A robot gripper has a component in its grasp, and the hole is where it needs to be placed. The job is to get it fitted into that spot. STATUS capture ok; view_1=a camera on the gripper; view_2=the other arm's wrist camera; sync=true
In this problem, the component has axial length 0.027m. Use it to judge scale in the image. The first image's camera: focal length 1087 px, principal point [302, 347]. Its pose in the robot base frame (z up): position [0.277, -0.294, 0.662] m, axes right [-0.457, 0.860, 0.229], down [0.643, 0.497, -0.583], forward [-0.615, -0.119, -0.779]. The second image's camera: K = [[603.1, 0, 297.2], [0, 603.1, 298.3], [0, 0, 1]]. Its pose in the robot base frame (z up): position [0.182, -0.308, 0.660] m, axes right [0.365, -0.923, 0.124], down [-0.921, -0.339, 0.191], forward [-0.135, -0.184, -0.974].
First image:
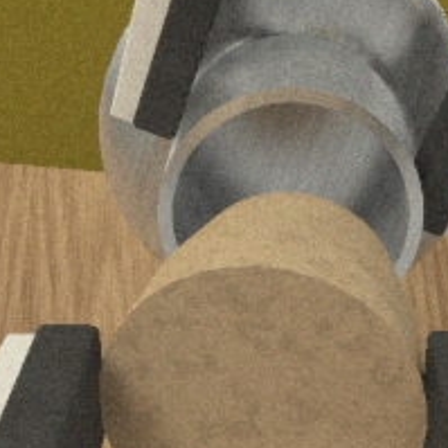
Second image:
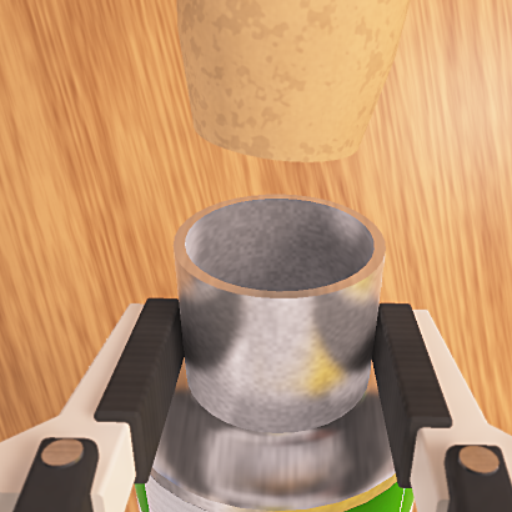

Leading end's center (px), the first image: [290, 291]
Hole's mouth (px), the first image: [290, 218]
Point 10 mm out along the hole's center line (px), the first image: [291, 249]
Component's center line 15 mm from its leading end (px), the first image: [275, 353]
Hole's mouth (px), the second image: [280, 238]
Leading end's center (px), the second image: [277, 133]
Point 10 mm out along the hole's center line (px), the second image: [280, 184]
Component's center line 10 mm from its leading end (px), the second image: [284, 66]
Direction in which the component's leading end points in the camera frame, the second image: [-0.13, 0.85, 0.51]
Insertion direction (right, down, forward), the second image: [-0.03, 0.82, 0.57]
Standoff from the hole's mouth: 18 mm
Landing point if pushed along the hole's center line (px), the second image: [276, 233]
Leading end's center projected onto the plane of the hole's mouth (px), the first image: [290, 233]
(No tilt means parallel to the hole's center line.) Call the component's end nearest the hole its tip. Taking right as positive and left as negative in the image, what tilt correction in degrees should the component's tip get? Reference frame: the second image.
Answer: 5.8°
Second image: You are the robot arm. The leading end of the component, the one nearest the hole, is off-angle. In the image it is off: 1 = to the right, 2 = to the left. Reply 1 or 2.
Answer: 2
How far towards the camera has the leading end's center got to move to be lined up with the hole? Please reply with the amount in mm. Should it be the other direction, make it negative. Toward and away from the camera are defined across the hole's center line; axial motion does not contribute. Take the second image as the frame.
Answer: 2
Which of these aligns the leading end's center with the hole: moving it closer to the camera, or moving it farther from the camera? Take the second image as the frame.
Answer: Closer
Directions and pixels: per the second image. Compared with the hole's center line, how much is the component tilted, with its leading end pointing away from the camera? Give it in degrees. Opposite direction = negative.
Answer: -3.2
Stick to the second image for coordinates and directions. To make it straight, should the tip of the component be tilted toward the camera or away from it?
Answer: The tip should be tilted 3.2° away from the camera.
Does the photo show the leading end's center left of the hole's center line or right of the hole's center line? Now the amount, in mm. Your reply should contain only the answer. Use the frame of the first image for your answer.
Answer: 0 mm
